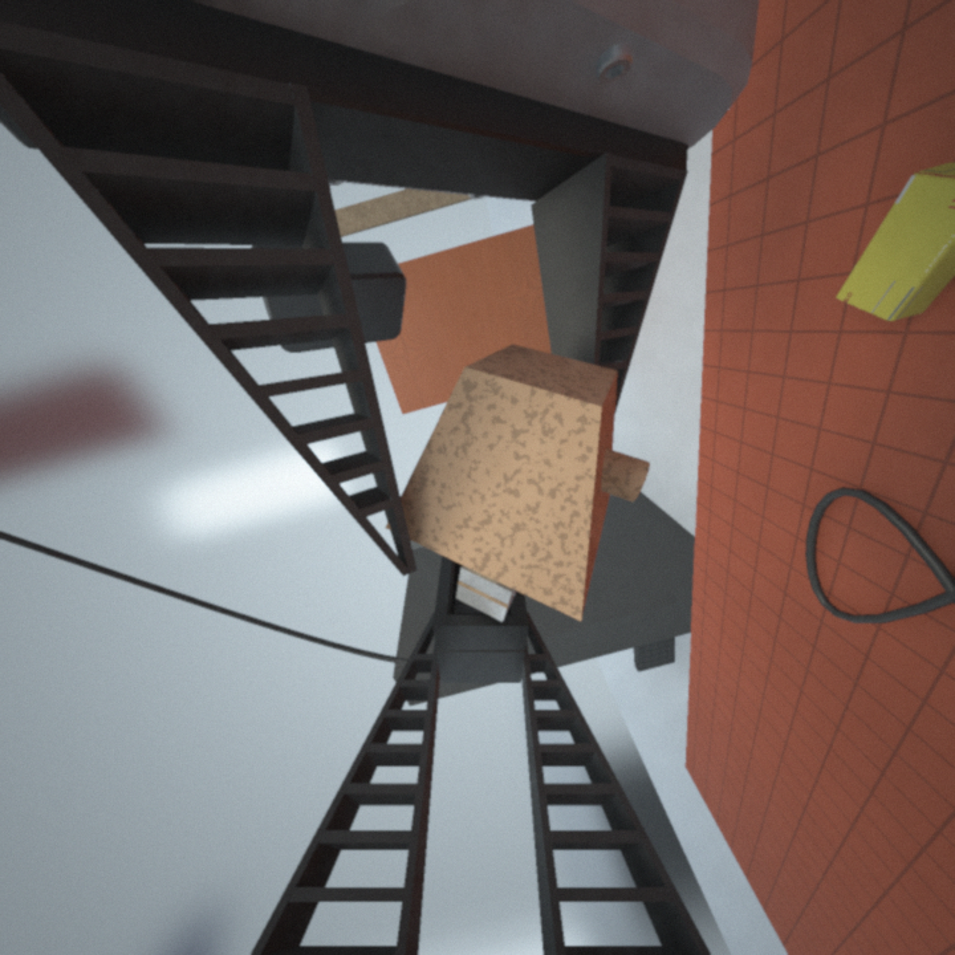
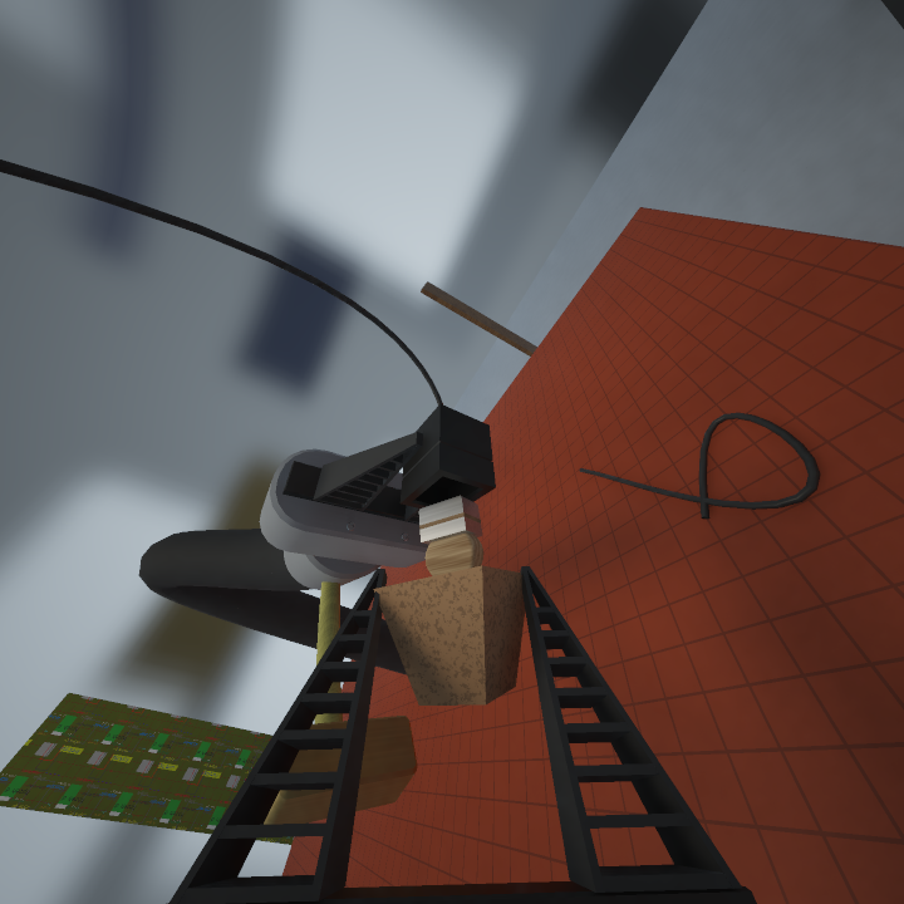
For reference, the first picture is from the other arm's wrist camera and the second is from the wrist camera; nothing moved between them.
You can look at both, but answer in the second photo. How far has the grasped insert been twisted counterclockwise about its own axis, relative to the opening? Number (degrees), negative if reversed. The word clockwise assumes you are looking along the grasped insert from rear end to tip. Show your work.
Across its tip, its midline runs from (429, 512) to (468, 499)
Matched to the opening, that would run from (436, 513) to (461, 497)
So it's rolled about 25° clockwise
So: -25
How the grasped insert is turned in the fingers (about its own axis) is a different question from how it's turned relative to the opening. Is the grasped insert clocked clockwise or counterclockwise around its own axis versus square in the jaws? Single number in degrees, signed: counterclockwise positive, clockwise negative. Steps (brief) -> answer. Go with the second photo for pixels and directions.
Across its tip, its midline runs from (429, 512) to (468, 499)
Square in the fingers, that would run from (425, 508) to (471, 503)
So it's rolled about 31° counterclockwise
So: 31
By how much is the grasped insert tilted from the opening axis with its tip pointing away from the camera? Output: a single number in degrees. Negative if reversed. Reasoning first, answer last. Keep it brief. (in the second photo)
If it were straight, the grasped insert would be seen about 65° from end-on
It's seen about 71° from end-on
Its rear end leans 71 - 65 = 6° farther from the camera, so its tip points closer to the camera
So: -6
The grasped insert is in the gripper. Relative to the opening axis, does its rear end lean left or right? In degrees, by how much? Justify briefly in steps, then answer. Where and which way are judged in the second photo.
Tip at (448, 506)
50 mm back along its center line: (463, 642)
If it were straight, that would be at (449, 643)
The difference has a component of 14.5 px right
At about 2.93 px/mm, that's 14.5 / 2.93 = 4.9 mm
Its rear end leans asin(4.9 / 50) = 6° that way, so its tip points left
So: 6° right
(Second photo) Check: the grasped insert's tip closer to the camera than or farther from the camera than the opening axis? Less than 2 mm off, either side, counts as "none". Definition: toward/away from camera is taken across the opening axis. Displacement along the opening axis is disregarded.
farther
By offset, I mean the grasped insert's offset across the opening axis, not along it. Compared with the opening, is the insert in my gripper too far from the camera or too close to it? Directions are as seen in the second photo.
It's too far from the camera.
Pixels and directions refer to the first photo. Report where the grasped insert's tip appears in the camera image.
(493, 584)
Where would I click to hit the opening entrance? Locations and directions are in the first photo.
(480, 577)
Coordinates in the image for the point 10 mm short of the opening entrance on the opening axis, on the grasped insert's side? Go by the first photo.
(480, 555)
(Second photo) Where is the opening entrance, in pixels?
(446, 496)
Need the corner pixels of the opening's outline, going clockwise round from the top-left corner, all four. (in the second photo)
(414, 502), (443, 478), (480, 489), (448, 510)
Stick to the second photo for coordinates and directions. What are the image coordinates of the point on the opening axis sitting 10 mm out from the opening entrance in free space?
(446, 518)
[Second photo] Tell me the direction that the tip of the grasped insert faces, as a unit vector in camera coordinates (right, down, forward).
[-0.11, -0.87, 0.48]
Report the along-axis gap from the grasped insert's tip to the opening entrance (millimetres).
2.0
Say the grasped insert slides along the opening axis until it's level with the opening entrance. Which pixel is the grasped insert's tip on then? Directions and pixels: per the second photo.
(448, 501)
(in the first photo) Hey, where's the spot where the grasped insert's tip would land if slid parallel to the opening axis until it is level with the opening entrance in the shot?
(493, 588)
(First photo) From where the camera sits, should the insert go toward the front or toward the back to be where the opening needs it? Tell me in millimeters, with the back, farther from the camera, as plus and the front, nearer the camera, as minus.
+3.9 mm
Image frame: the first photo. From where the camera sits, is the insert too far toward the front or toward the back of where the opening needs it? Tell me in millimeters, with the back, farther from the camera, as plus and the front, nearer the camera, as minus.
-3.9 mm
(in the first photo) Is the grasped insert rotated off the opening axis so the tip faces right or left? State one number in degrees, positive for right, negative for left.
-8
